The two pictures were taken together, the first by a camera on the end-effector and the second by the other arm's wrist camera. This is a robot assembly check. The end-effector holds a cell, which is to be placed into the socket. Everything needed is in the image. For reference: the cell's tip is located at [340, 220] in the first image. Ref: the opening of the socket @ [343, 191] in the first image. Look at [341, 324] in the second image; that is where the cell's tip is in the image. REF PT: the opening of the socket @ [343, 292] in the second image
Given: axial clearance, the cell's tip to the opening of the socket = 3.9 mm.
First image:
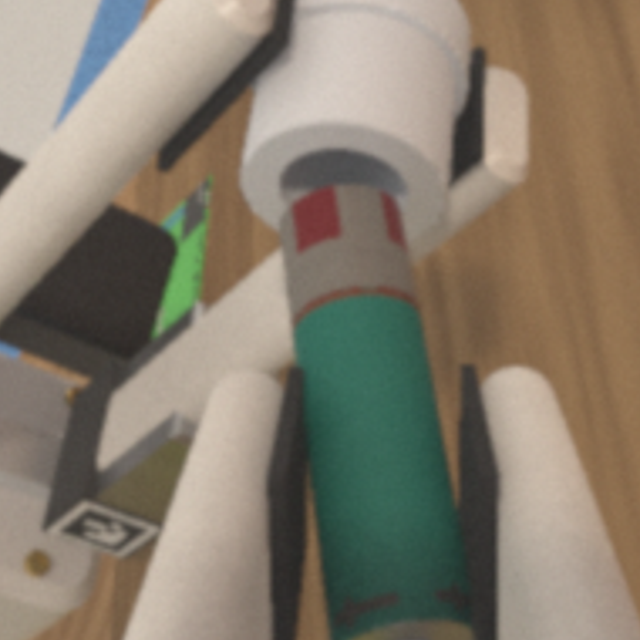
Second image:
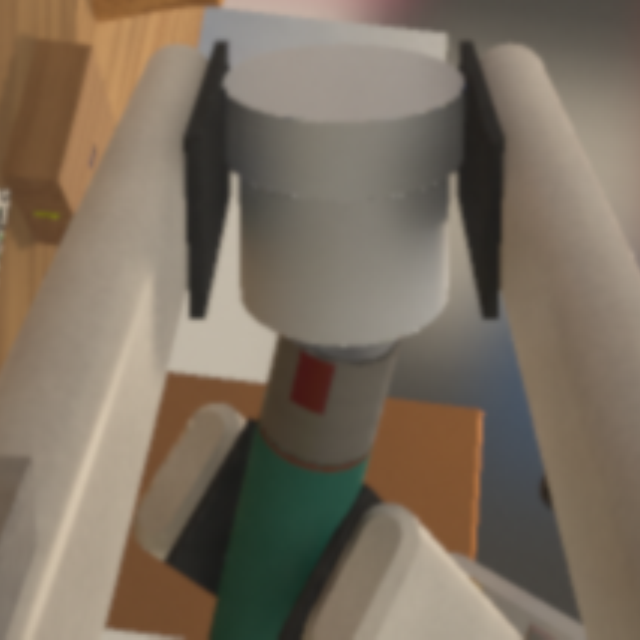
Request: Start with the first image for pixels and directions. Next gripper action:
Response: Tilt the cell's back end 13° left, pivoting on its tip. Then guide it straight in.
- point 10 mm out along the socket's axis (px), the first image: [334, 259]
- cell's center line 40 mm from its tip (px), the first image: [390, 546]
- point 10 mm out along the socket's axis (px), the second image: [343, 369]
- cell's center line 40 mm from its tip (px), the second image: [276, 588]
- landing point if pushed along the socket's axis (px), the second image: [341, 293]
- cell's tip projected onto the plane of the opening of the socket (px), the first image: [343, 194]
